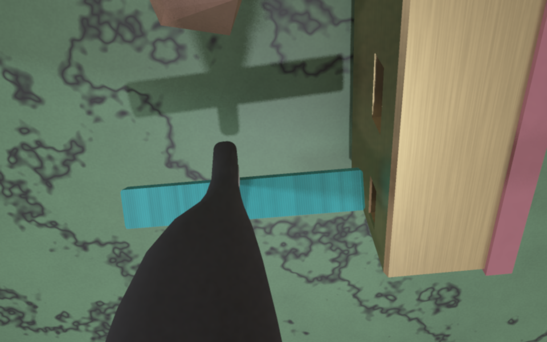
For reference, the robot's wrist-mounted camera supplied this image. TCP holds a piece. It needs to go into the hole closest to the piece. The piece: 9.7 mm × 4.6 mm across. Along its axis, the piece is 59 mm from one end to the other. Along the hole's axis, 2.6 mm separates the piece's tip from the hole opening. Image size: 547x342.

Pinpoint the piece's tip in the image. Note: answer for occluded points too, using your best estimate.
[362, 188]
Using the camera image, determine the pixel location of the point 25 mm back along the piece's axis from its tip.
[260, 196]
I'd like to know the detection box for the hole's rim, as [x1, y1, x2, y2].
[368, 177, 375, 227]
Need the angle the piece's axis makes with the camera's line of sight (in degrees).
83
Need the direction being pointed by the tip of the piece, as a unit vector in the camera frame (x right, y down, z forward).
[1.00, -0.08, -0.05]
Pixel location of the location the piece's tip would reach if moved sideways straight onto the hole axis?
[361, 203]
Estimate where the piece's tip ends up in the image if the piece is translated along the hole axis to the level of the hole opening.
[373, 187]
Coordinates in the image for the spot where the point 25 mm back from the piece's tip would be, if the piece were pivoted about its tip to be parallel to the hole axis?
[260, 197]
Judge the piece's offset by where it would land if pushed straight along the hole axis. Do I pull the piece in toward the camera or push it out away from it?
Push it out away from the camera, 3 mm.
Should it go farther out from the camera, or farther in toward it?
Farther out from the camera, 3 mm.
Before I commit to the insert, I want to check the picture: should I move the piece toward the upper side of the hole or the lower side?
Move it toward the lower side in the picture.
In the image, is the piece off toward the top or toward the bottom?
Top
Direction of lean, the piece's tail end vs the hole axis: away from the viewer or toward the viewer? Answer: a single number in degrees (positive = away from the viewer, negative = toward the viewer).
3
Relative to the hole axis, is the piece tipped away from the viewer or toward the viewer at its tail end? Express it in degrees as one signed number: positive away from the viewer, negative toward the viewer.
3
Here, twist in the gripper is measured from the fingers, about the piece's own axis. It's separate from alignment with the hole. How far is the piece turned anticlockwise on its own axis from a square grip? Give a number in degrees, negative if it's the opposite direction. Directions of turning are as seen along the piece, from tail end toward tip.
19
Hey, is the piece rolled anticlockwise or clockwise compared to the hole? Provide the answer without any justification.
Anticlockwise
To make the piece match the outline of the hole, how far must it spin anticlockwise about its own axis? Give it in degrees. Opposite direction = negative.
-26
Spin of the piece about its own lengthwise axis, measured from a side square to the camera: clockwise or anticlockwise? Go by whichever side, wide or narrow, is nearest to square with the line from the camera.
Clockwise
